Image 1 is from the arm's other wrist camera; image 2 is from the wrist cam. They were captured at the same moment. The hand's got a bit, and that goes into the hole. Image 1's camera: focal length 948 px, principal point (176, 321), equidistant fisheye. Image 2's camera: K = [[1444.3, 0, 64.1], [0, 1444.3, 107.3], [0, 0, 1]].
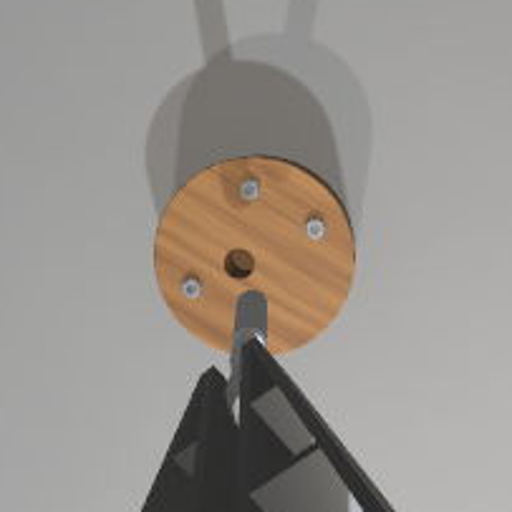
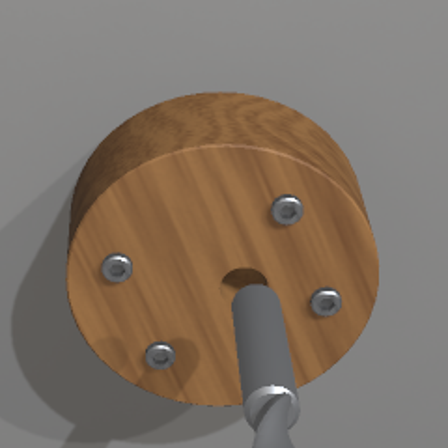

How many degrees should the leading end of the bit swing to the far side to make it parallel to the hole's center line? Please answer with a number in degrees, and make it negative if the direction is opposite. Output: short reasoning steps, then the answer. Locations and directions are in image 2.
If it were straight, the bit would be seen about 35° from end-on
It's seen about 27° from end-on
Its tail end leans 35 - 27 = 8° to the near side, so its leading end points to the far side
Answer: -8
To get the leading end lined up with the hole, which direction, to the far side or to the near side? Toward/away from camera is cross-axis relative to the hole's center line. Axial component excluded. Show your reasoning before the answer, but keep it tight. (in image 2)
Leading end at (255, 304), hole at (244, 287)
Gap along the axis ≈ 16.3 mm
Pushed straight in, it lands at (247, 241)
Its miss has a component of 45.2 px to the near side
Scale that way ≈ 5.55 px/mm
Offset = 45.2 / 5.55 = 8.1 mm
Answer: Far side
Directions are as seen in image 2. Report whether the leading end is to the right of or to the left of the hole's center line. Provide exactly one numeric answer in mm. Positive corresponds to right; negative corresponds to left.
1.4
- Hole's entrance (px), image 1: (239, 263)
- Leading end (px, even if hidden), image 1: (252, 304)
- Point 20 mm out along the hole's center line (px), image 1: (228, 275)
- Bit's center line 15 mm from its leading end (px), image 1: (251, 324)
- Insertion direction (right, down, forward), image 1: [0.18, -0.19, 0.96]
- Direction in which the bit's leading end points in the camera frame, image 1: [0.09, -0.29, 0.95]
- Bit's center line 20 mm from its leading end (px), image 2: (266, 375)
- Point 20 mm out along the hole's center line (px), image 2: (254, 367)
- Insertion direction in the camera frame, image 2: [0.04, -0.45, 0.89]
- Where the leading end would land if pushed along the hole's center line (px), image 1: (259, 292)
